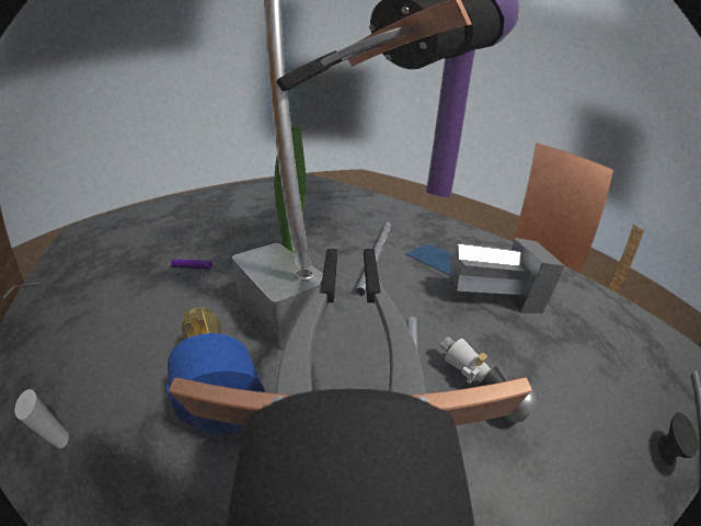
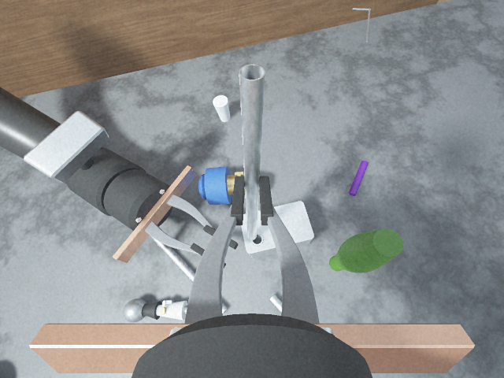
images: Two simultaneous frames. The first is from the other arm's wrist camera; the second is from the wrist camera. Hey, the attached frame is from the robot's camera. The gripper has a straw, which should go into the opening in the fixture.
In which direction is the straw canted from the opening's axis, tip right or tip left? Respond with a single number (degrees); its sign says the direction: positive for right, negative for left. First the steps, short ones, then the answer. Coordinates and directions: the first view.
Tip at (303, 265)
50 mm back along its center line: (289, 180)
If it were straight, that would be at (303, 179)
The difference has a component of 14.0 px left
At about 1.94 px/mm, that's 14.0 / 1.94 = 7.2 mm
Its top leans asin(7.2 / 50) = 8° that way, so its tip points right
So: 8
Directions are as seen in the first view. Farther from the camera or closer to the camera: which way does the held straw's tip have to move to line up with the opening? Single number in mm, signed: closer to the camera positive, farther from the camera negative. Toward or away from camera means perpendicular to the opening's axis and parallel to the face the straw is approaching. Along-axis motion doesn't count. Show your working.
Tip at (303, 265), opening at (304, 273)
Gap along the axis ≈ 7.8 mm
Pushed straight in, it lands at (303, 277)
Its miss has a component of 4.2 px closer to the camera
Scale that way ≈ 0.86 px/mm
Offset = 4.2 / 0.86 = 4.9 mm
So: -4.9
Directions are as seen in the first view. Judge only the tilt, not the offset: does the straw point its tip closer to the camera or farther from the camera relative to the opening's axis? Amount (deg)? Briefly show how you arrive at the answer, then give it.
If it were straight, the straw would be seen about 61° from end-on
It's seen about 64° from end-on
Its top leans 64 - 61 = 3° farther from the camera, so its tip points closer to the camera
So: Closer, 3°
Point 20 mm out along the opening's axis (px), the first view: (304, 243)
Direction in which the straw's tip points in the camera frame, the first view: [0.08, 0.89, 0.46]
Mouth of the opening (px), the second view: (257, 239)
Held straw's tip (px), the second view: (251, 235)
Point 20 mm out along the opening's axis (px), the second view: (255, 235)
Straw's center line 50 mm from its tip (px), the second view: (251, 214)
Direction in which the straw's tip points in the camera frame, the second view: [0.00, 0.49, 0.87]
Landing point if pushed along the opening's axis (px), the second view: (252, 237)
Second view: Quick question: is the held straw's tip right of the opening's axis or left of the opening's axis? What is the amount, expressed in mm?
Left, 4.4 mm
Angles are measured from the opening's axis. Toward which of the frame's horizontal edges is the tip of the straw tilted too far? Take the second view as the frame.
Toward the bottom edge
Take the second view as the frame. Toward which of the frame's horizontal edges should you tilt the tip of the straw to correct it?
Toward the top edge
